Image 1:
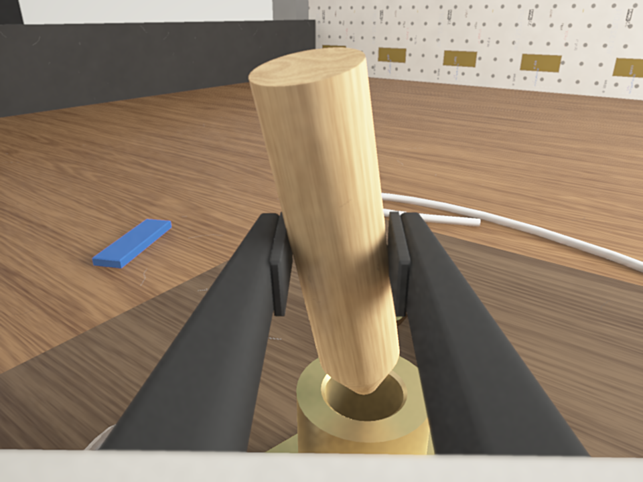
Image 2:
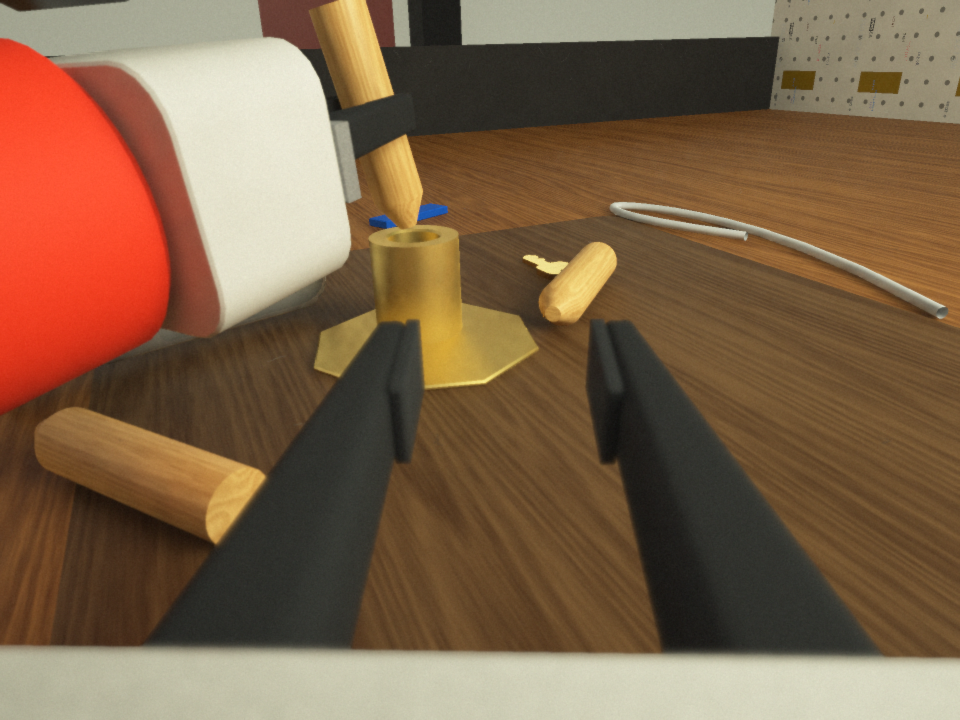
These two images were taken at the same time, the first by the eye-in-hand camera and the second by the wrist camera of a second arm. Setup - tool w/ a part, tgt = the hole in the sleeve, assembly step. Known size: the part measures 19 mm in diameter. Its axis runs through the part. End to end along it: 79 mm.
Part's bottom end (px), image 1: [364, 383]
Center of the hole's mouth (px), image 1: [364, 389]
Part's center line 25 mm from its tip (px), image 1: [351, 310]
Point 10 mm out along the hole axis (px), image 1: [365, 357]
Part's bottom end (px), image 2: [408, 225]
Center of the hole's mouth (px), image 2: [413, 235]
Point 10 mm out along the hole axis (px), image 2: [411, 209]
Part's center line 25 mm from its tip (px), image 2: [387, 161]
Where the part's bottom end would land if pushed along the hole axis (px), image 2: [408, 237]
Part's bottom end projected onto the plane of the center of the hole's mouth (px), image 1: [363, 397]
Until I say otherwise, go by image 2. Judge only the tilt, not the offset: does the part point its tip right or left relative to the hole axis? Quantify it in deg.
13° right
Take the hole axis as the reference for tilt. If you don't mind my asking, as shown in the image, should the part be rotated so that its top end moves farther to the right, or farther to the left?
Its top end should move 13° farther to the right.
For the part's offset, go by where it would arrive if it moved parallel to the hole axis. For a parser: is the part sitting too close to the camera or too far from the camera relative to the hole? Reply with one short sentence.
It is too close to the camera.
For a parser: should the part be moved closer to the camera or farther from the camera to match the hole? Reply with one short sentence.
It should be moved farther from the camera.
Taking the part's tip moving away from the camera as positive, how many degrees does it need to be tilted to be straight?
-2°
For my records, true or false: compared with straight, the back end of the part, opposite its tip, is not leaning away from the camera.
True
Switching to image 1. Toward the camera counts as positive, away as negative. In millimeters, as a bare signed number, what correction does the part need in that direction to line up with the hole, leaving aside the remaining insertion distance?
-2.9
